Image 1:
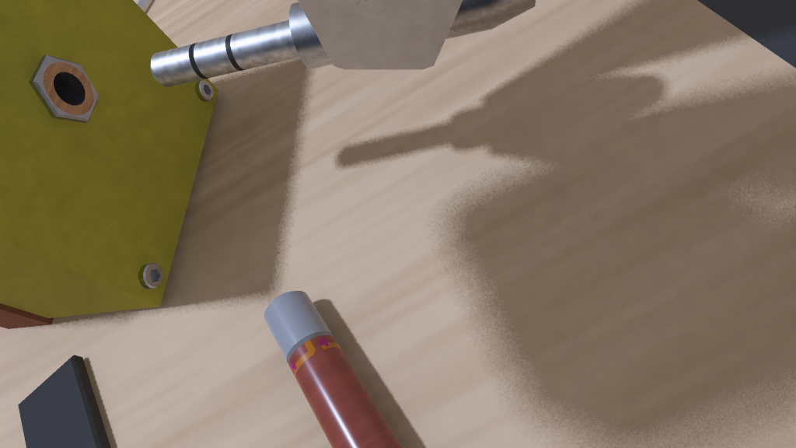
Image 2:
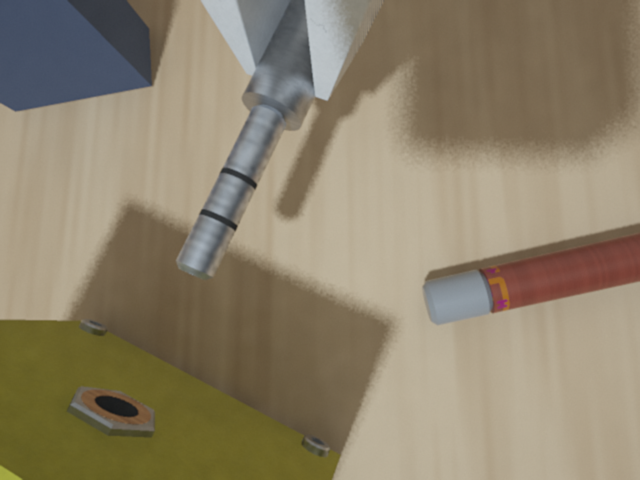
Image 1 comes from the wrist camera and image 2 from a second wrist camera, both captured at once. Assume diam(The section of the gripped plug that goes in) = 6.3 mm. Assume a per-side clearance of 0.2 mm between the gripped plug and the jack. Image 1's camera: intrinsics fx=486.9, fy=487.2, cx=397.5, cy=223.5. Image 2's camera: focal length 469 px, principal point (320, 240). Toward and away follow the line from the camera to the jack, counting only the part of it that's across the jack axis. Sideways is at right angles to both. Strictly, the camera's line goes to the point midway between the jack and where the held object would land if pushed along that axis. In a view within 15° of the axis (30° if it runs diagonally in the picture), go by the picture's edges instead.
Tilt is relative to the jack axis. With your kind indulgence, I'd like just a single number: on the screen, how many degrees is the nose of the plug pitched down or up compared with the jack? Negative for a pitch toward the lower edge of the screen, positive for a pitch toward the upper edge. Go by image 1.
+3°
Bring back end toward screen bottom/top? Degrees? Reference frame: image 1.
Toward screen top, 3°
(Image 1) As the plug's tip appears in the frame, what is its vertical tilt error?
Tip tilted up
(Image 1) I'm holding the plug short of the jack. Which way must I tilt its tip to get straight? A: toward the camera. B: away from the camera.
B
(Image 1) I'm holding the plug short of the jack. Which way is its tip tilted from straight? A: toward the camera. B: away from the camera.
A
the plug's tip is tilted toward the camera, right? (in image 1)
yes
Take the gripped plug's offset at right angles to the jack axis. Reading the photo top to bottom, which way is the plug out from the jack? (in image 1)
Toward the bottom
